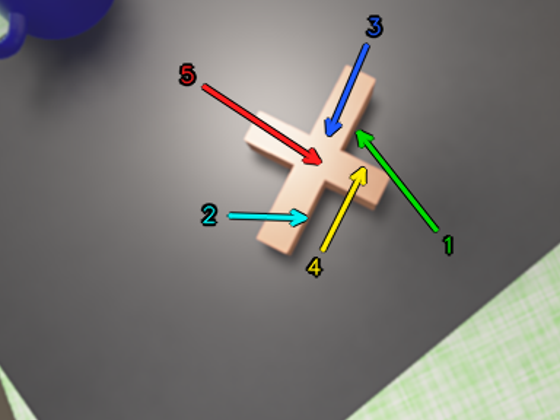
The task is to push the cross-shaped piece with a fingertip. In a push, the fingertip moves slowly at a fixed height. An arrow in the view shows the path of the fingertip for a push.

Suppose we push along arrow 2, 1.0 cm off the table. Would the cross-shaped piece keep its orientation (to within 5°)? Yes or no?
No
